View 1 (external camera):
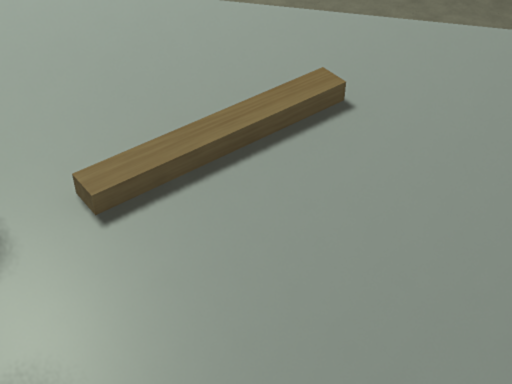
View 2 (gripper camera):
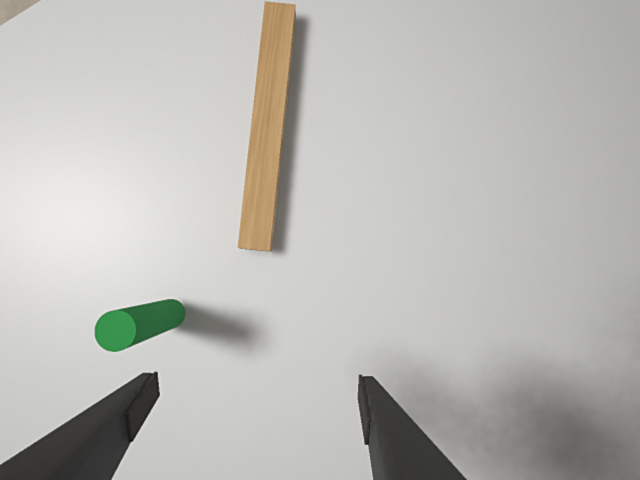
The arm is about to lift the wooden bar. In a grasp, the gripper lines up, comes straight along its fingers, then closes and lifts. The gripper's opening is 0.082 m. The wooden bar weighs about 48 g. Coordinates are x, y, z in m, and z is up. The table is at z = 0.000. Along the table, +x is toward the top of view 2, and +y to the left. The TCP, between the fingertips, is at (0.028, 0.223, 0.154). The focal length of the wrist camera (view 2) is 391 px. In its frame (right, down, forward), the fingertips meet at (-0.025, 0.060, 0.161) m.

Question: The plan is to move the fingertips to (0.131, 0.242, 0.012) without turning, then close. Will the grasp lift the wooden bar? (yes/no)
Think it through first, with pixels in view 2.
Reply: Open fingertips: (208, 197) and (311, 199)
Their height above the table: 0.012 m
Way in: clear.
The fingers overlap it by 0.006 m from their tips.
Width at the pads: 0.025 m
Once gripped, the pads press on it head-on.
Weight: about 48 g
Center of mass: (268, 126)
The pads can hold that.
Answer: yes

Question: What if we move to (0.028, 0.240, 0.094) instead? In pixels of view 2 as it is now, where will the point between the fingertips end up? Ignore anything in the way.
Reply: (242, 353)

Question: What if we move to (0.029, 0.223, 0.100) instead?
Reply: (272, 354)
